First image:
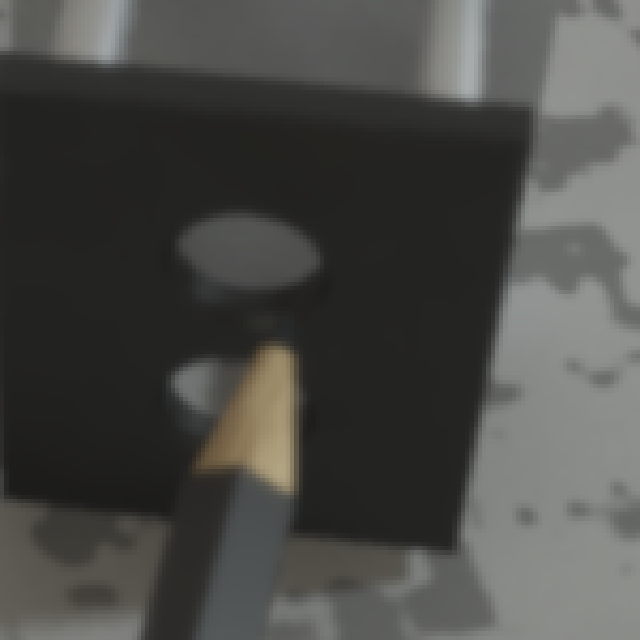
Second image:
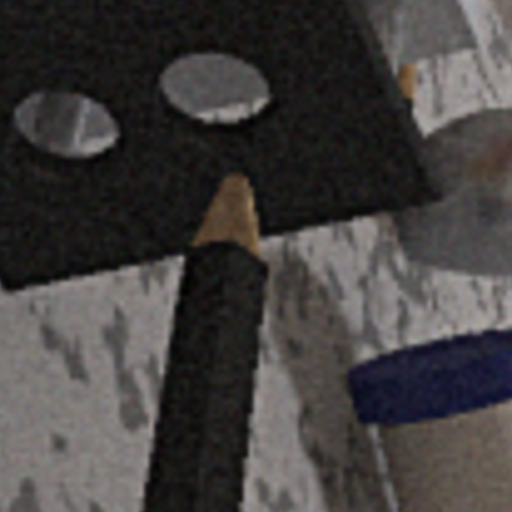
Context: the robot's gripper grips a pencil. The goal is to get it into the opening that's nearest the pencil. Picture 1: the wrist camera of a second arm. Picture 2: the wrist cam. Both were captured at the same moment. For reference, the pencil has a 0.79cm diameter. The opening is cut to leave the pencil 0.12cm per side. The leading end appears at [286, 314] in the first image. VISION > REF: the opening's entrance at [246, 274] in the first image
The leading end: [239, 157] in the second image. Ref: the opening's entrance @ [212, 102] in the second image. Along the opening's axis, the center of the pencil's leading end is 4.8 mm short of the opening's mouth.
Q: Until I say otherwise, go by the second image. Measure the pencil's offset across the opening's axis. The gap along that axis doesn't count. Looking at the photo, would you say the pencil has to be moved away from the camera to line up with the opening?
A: No
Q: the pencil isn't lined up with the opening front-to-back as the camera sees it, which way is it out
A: back, away from the camera
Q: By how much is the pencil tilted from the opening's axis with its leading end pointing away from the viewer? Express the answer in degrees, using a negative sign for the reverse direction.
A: 6
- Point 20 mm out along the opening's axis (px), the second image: [190, 257]
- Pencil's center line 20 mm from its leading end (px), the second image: [219, 300]
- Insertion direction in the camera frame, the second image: [0.18, -0.58, 0.80]
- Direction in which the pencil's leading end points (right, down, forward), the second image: [0.18, -0.49, 0.85]
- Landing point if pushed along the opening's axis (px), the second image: [244, 122]
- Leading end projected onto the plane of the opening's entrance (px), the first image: [292, 261]
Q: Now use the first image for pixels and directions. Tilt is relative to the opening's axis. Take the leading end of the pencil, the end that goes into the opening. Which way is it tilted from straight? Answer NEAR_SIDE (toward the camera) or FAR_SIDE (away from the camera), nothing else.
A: FAR_SIDE
